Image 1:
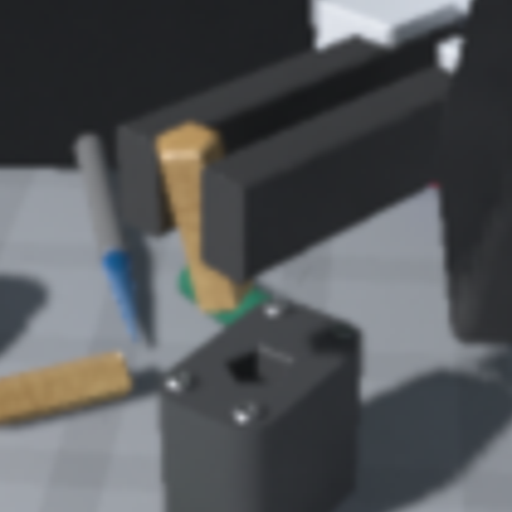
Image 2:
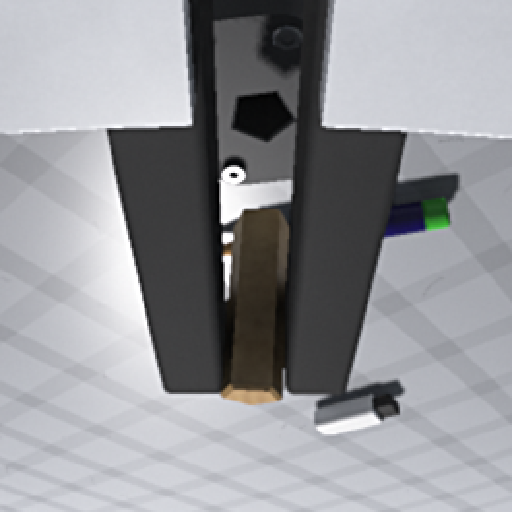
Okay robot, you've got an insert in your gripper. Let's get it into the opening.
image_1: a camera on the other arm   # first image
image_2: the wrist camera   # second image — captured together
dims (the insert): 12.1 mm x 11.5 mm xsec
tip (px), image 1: (223, 296)
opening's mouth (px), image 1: (258, 365)
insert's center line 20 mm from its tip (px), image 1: (204, 218)
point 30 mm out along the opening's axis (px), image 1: (258, 246)
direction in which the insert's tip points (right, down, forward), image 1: [0.18, 0.80, 0.57]
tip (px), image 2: (262, 220)
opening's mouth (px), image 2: (261, 115)
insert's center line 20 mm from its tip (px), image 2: (256, 306)
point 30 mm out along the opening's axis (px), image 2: (261, 213)
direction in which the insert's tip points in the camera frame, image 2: [0.05, -0.93, 0.37]
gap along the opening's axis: 22.5 mm
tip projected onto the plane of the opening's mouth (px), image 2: (262, 149)
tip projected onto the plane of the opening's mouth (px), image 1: (224, 385)
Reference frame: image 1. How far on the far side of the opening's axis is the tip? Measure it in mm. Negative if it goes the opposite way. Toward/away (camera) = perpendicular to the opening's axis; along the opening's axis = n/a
-7.2
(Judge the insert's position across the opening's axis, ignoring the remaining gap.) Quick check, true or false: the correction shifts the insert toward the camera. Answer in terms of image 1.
False
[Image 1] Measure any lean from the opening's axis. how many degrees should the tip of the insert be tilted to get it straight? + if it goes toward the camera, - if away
+5°
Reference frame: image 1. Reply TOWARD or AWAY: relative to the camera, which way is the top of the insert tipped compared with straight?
TOWARD
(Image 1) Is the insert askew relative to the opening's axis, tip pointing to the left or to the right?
right
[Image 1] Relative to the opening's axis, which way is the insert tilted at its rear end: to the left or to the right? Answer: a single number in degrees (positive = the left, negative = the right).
10
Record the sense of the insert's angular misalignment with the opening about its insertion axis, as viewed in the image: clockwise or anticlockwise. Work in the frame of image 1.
clockwise
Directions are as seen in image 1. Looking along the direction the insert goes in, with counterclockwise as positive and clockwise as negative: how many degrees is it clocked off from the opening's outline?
-10°
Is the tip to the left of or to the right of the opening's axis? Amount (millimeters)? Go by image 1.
7.2 mm left
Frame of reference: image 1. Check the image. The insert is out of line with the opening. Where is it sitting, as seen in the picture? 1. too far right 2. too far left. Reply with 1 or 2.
2
